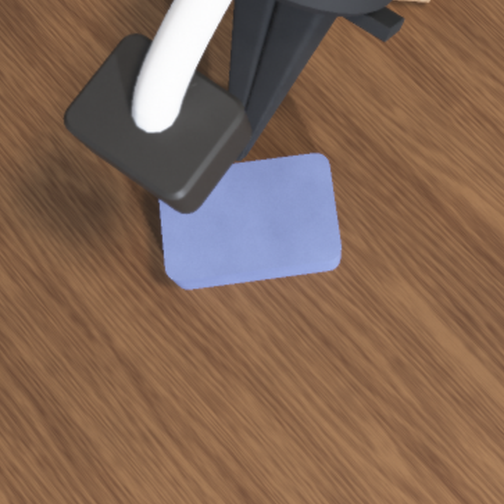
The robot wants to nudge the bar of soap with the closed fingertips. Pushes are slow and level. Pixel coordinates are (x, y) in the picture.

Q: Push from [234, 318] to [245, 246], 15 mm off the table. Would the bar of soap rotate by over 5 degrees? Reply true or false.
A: false
